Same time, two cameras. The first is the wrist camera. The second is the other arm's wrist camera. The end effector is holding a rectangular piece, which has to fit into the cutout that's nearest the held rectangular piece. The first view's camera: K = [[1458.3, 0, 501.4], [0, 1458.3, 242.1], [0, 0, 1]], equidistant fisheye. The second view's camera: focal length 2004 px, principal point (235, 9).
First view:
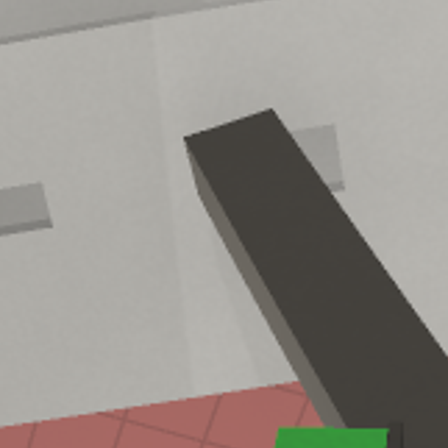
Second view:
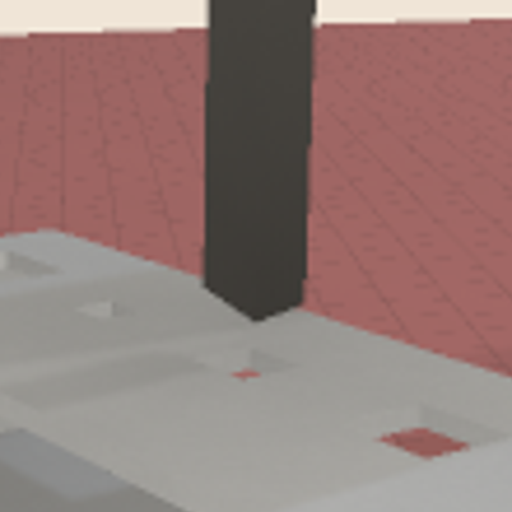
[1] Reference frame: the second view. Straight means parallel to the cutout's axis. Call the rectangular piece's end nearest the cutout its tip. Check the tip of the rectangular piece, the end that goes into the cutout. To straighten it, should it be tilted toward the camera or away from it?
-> Toward the camera

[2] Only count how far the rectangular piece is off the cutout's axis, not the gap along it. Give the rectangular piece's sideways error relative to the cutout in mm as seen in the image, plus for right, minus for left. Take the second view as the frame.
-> +1.0 mm

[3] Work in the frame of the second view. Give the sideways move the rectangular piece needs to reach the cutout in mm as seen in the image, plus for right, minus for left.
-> -1.0 mm

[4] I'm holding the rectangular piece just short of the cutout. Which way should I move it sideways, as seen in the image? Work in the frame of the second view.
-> Left.

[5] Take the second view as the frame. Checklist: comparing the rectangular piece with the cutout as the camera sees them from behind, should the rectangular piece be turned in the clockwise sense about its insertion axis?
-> Yes

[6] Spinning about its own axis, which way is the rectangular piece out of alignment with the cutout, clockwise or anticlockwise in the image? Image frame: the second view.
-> It's out anticlockwise.

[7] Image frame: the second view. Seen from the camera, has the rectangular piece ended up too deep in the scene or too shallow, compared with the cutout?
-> Too deep

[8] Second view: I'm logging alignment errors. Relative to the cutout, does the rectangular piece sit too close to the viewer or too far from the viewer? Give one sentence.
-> It sits too far from the viewer.

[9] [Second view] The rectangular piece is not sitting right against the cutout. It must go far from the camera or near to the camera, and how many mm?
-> Near to the camera, by 7.2 mm.

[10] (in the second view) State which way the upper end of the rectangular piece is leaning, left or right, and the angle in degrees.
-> Right, 2 degrees

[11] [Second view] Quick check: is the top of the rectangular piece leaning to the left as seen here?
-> No.
